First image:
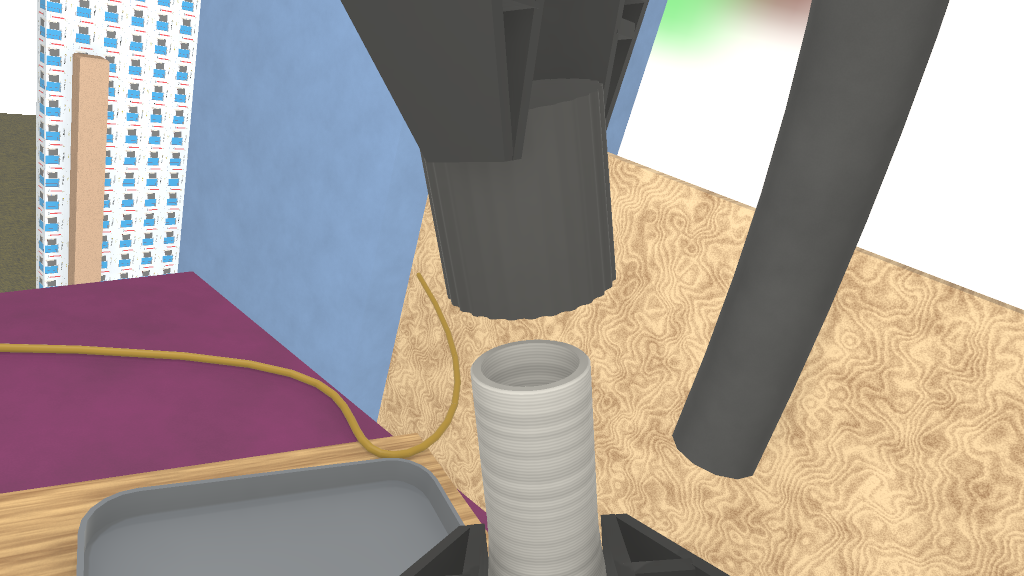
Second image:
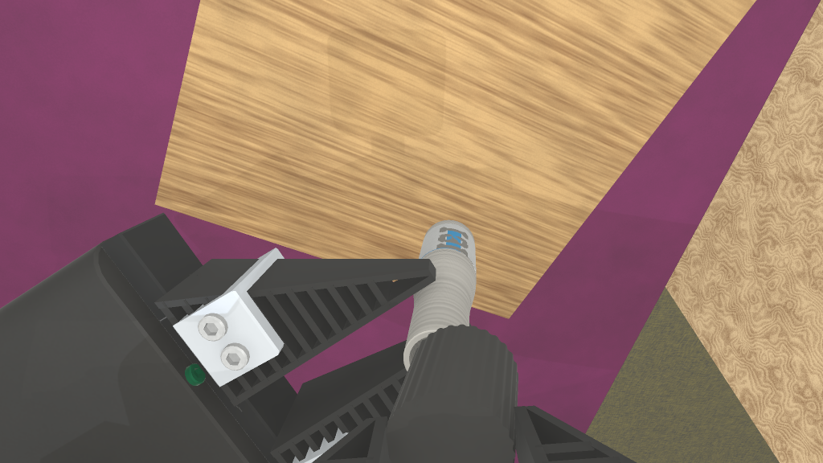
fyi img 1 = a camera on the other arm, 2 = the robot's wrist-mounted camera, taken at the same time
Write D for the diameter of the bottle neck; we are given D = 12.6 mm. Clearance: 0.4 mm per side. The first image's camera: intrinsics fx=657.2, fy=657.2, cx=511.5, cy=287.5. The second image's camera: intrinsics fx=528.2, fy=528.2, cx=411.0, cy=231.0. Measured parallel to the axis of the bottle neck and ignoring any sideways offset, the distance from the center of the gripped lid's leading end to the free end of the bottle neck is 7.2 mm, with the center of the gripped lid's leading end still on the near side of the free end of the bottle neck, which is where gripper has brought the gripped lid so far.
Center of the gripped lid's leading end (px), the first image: (530, 280)
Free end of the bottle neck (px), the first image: (530, 363)
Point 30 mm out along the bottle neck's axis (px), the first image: (505, 59)
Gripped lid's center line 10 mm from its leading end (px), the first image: (519, 191)
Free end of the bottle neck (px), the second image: (436, 360)
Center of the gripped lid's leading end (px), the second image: (464, 372)
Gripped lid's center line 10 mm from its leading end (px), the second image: (457, 407)
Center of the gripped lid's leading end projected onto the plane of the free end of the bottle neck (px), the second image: (464, 350)
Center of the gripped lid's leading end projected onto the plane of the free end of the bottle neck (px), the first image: (535, 340)

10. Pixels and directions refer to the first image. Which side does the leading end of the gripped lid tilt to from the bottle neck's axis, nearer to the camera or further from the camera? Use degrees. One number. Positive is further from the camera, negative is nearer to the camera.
+6

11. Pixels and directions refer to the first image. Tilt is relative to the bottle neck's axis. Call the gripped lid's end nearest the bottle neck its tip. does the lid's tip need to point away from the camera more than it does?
no

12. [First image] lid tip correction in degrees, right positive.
-3

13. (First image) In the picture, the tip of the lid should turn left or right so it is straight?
left

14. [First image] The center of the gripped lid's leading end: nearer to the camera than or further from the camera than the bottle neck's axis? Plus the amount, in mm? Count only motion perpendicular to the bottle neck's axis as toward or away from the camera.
5.7 mm further
